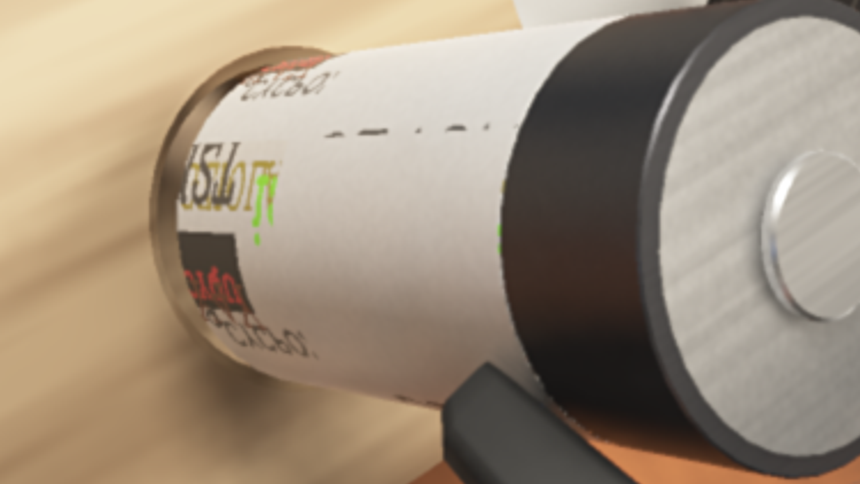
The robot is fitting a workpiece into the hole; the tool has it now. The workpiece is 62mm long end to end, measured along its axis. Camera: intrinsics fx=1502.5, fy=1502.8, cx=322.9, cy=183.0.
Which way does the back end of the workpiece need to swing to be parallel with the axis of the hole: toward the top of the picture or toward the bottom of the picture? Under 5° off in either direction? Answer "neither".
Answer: neither
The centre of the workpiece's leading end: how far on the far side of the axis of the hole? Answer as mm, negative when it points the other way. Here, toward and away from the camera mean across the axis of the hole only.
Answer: -5.8
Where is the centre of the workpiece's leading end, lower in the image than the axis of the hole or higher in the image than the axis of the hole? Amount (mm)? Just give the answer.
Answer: lower, 0.4 mm
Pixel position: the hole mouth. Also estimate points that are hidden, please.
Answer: [303, 217]
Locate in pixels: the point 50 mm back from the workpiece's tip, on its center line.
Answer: [691, 232]
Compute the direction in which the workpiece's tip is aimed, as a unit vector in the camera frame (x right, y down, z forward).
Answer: [-0.55, 0.00, 0.83]
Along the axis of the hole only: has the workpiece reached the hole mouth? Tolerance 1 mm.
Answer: no
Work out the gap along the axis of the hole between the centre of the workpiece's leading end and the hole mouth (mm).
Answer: 11.8 mm
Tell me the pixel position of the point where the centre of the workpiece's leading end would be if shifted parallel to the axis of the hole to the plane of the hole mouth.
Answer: [258, 222]
